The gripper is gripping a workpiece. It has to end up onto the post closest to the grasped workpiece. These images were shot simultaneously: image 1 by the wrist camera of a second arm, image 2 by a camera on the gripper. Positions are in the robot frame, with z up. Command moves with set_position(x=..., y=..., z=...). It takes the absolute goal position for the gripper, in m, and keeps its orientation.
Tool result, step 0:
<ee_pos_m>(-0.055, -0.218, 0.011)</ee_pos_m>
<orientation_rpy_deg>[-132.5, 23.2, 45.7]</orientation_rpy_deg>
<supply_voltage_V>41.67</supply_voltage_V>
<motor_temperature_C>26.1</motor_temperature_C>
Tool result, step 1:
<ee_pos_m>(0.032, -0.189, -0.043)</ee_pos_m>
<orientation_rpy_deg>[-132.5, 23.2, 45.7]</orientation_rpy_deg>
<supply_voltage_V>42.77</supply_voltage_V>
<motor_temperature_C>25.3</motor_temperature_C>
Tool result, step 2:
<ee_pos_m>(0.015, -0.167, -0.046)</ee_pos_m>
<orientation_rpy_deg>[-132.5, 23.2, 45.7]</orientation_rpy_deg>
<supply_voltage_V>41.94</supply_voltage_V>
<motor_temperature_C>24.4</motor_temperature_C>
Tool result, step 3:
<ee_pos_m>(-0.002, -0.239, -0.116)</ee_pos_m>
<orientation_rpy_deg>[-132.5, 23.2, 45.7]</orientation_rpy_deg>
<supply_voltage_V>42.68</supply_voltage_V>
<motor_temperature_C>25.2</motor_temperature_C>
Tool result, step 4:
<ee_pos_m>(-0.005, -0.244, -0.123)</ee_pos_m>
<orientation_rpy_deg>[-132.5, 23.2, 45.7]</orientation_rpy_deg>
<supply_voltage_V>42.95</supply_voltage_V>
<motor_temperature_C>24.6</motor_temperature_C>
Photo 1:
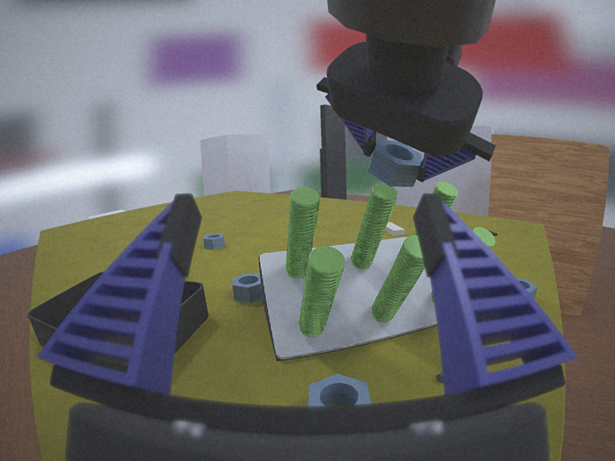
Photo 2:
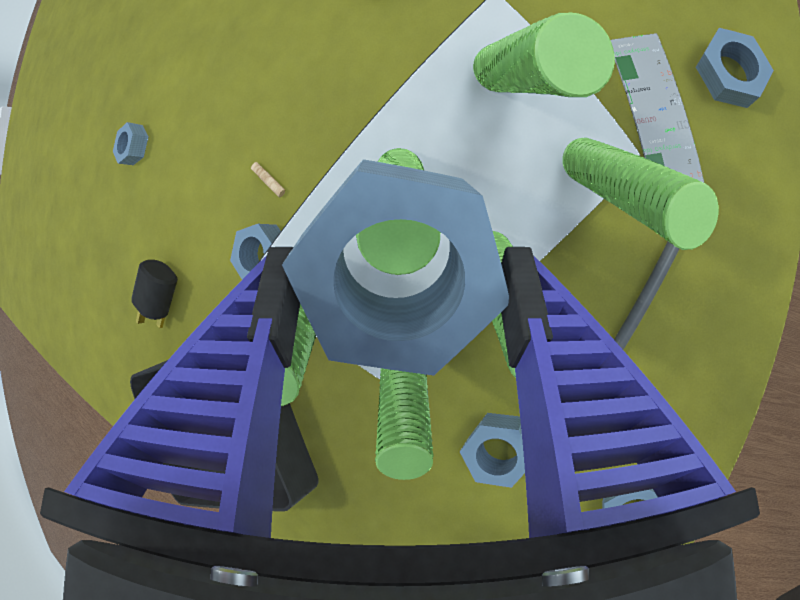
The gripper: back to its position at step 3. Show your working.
Now at (-0.005, -0.244, -0.123)
Move by (0.003, 0.005, 0.007)
x: -0.005 + 0.003 = -0.002
y: -0.244 + 0.005 = -0.239
z: -0.123 + 0.007 = -0.116
Answer: set_position(x=-0.002, y=-0.239, z=-0.116)
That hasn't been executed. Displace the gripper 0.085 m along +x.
set_position(x=0.080, y=-0.244, z=-0.123)
